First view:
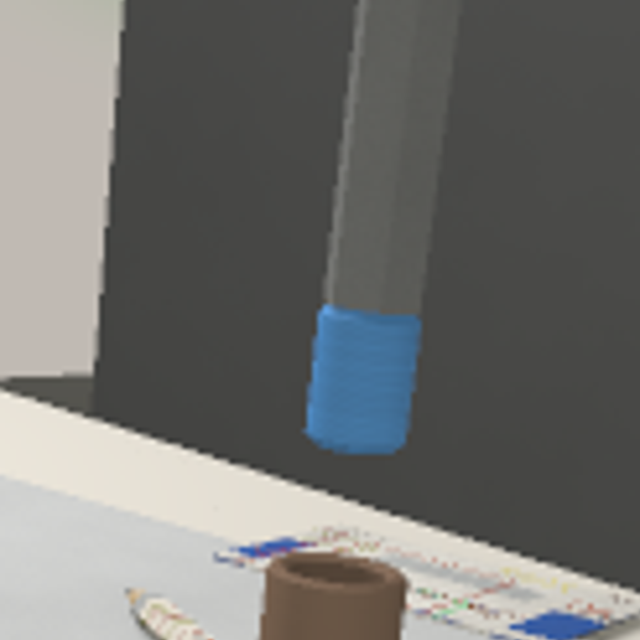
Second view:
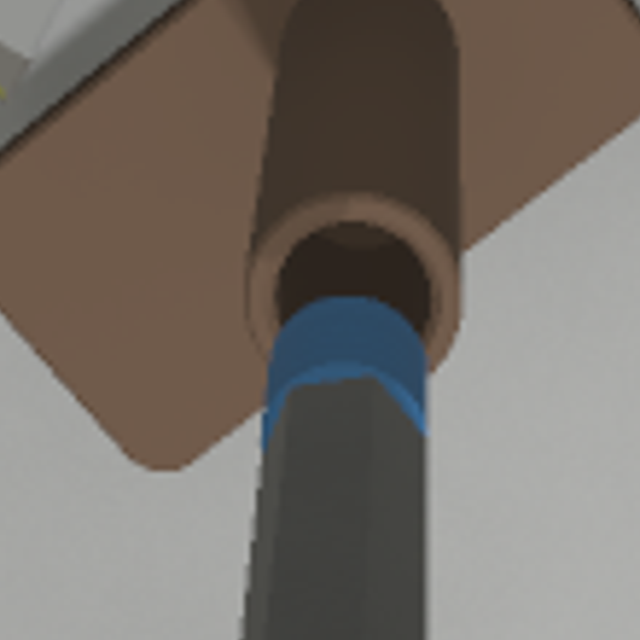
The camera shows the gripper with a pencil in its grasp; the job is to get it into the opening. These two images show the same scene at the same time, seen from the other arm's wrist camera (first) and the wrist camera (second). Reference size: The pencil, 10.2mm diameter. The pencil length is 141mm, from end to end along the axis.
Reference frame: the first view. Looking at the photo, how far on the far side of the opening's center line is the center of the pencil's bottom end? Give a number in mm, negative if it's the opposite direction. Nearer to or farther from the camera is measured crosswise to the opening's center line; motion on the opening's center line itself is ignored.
0
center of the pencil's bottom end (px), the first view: [354, 446]
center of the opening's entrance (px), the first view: [338, 569]
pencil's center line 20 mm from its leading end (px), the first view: [379, 245]
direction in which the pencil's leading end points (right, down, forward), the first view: [-0.11, 0.93, 0.35]
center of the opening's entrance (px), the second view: [352, 302]
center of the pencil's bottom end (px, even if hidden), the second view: [348, 368]
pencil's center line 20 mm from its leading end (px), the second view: [341, 487]
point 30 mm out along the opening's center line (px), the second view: [341, 471]
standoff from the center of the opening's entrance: 13 mm
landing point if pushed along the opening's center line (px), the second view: [353, 299]
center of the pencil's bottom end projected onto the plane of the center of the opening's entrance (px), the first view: [338, 569]
